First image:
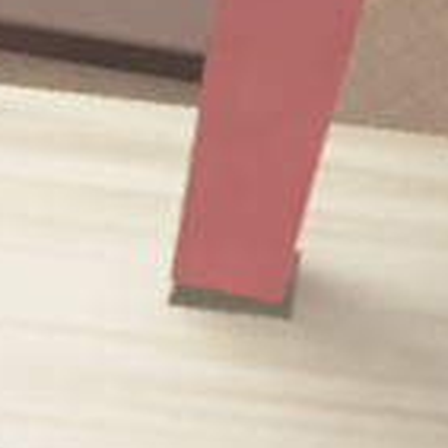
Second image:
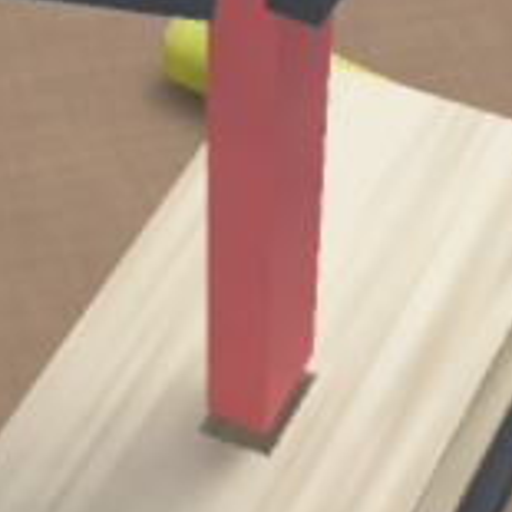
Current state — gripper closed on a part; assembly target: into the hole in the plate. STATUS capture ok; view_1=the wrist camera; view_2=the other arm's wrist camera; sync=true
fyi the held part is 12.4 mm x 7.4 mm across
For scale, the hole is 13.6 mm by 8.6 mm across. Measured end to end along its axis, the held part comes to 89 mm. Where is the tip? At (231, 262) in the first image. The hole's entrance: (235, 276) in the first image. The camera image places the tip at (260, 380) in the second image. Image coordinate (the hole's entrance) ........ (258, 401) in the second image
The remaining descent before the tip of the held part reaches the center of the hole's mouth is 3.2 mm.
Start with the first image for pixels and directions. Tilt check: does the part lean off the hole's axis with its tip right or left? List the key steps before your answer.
Tip at (231, 262)
30 mm back along its center line: (268, 100)
If it were straight, that would be at (224, 106)
The difference has a component of 43.7 px right
At about 10.53 px/mm, that's 43.7 / 10.53 = 4.2 mm
Its upper end leans asin(4.2 / 30) = 8° that way, so its tip points left
Final answer: Left
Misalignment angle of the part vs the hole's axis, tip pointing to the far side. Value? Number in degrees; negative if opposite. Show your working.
If it were straight, the part would be seen about 29° from end-on
It's seen about 31° from end-on
Its upper end leans 31 - 29 = 2° to the far side, so its tip points to the near side
Final answer: -2
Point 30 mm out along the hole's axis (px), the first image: (229, 125)
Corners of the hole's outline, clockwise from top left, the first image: (182, 235), (301, 249), (290, 318), (167, 304)
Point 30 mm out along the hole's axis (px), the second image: (265, 213)
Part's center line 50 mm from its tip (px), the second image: (268, 94)
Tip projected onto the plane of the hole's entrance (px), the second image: (259, 399)
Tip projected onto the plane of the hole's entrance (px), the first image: (232, 276)
